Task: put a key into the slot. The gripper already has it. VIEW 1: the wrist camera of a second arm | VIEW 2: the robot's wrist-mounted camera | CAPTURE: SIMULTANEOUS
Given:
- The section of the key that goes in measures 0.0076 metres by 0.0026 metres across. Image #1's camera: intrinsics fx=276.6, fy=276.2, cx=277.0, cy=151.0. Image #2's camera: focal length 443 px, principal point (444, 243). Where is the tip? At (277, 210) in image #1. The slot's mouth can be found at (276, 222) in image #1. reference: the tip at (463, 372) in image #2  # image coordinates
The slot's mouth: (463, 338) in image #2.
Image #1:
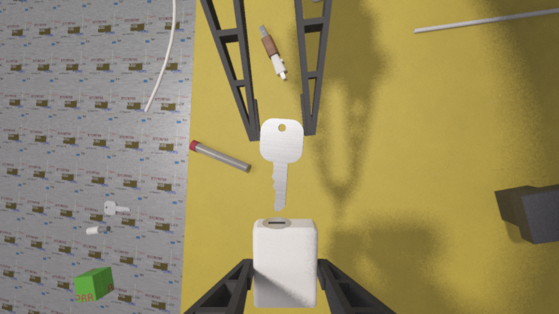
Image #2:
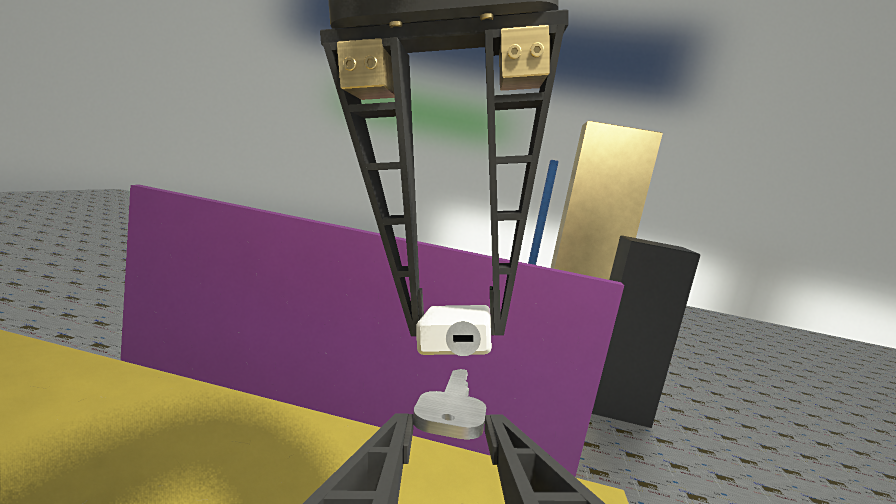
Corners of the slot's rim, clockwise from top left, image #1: (268, 221), (285, 221), (285, 224), (268, 224)
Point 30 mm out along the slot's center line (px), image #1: (276, 159)
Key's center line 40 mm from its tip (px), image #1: (282, 131)
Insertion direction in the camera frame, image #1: [0.00, 0.99, 0.15]
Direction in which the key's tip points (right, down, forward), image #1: [-0.06, 0.99, 0.10]
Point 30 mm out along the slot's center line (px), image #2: (458, 359)
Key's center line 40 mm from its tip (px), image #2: (448, 419)
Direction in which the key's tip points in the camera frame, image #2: [0.15, -0.06, 0.99]
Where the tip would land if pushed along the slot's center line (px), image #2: (463, 371)
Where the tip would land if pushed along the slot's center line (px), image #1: (277, 212)
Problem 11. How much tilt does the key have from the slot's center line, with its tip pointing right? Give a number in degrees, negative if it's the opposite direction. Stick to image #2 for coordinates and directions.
3
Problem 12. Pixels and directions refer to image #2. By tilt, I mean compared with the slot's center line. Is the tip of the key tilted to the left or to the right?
The tip is tilted to the right.
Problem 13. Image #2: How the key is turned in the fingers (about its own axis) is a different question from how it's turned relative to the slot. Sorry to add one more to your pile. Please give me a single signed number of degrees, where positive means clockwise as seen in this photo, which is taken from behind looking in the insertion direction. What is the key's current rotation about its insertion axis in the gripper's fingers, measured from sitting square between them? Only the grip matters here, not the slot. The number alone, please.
6
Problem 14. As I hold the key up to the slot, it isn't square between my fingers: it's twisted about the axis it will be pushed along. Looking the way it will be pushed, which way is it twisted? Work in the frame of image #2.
Clockwise
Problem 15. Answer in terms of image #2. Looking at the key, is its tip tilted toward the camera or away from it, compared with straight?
toward
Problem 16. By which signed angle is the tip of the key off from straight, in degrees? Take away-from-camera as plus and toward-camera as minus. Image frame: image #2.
-3°
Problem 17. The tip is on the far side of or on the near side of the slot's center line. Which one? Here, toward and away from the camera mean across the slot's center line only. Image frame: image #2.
Far side
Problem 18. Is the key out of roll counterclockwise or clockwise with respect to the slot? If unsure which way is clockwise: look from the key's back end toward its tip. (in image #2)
Clockwise
